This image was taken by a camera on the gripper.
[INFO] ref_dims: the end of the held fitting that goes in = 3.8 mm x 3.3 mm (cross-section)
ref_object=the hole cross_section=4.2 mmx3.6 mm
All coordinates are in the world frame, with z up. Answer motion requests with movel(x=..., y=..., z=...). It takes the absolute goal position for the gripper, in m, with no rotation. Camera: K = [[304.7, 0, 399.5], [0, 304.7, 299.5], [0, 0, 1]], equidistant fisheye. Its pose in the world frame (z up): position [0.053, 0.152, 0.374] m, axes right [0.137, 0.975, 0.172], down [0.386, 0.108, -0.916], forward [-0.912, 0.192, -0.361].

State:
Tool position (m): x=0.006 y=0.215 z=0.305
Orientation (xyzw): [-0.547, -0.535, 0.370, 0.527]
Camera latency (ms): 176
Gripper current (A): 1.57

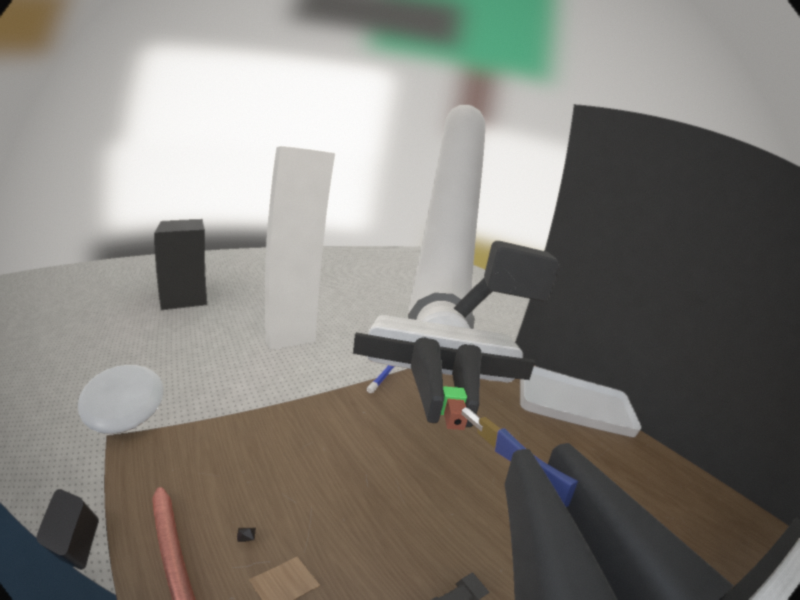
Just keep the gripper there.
movel(x=0.006, y=0.215, z=0.305)

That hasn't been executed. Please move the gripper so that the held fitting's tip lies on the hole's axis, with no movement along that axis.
movel(x=0.008, y=0.217, z=0.292)

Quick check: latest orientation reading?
[-0.547, -0.535, 0.370, 0.527]
